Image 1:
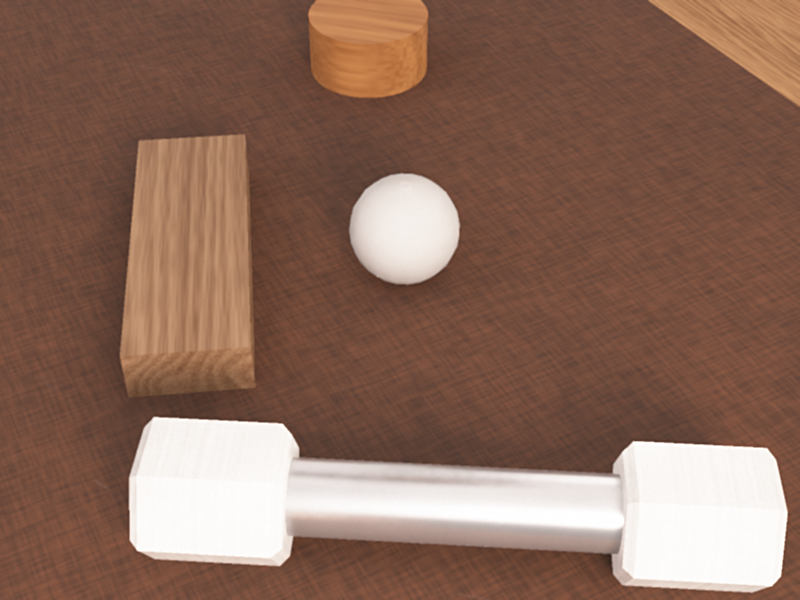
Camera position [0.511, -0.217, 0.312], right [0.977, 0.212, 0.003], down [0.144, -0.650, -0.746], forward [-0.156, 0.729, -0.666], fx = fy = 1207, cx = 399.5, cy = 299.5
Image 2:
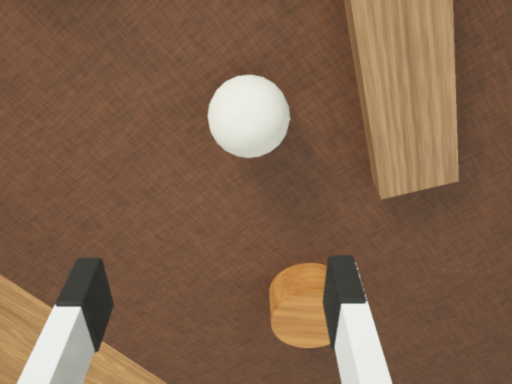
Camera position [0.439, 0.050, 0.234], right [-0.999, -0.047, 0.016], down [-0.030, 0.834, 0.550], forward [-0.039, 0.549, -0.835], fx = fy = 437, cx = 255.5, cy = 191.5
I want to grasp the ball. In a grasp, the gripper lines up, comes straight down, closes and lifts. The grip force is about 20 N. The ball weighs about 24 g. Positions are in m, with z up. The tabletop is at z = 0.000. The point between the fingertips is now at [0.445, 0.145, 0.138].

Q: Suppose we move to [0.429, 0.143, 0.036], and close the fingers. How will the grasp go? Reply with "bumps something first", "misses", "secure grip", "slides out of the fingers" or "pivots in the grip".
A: slides out of the fingers

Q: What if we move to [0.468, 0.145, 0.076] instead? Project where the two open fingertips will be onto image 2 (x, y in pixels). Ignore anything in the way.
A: [93, 173] and [249, 172]
